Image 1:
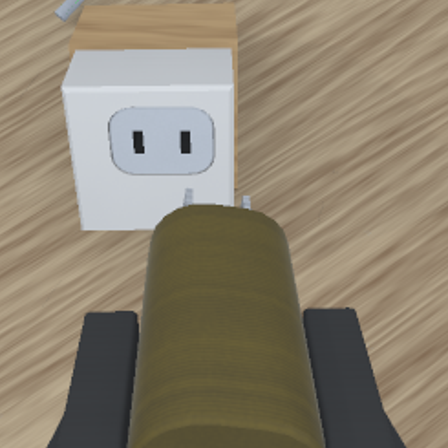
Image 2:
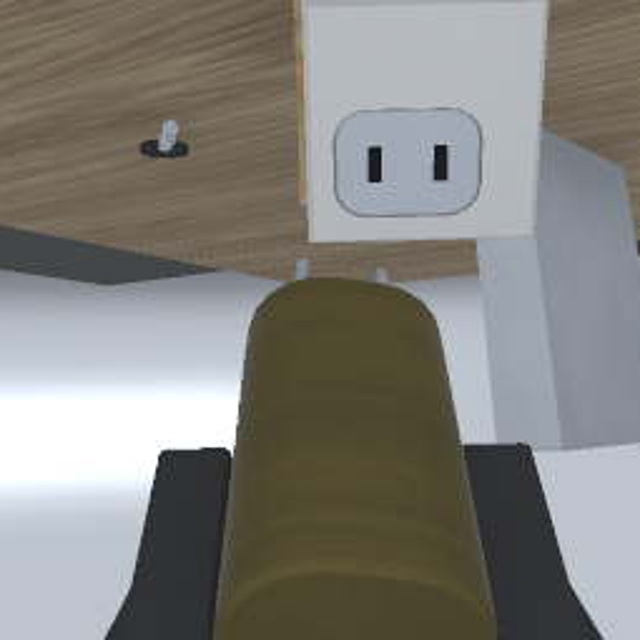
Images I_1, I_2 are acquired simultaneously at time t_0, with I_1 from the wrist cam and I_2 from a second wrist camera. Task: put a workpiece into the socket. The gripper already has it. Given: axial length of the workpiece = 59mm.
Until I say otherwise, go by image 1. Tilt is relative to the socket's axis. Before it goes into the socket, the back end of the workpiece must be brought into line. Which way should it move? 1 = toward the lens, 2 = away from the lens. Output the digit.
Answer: 2
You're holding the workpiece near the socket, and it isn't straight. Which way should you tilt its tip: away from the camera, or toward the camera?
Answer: toward
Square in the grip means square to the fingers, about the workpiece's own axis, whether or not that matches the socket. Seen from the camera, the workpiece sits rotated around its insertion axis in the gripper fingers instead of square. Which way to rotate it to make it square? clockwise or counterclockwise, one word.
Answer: counterclockwise
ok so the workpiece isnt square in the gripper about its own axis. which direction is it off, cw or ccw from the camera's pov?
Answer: cw
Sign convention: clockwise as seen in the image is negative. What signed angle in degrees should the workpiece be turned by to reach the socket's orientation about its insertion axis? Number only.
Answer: 10
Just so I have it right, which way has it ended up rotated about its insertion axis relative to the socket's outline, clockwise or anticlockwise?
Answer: Clockwise
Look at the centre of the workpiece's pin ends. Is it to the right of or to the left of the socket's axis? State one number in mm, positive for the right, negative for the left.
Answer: 14
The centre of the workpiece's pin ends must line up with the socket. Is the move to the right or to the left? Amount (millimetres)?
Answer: Left, 14 mm
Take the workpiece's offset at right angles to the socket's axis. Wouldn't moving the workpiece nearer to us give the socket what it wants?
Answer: No
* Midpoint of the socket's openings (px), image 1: (161, 142)
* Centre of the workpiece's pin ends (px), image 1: (215, 202)
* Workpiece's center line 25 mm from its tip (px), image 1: (218, 290)
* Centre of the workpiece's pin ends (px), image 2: (338, 278)
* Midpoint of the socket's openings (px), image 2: (407, 164)
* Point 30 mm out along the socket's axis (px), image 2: (428, 247)
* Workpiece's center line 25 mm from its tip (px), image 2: (343, 396)
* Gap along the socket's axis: 29 mm
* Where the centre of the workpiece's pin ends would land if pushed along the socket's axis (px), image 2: (333, 193)
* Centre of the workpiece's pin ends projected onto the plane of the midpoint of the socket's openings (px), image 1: (214, 123)
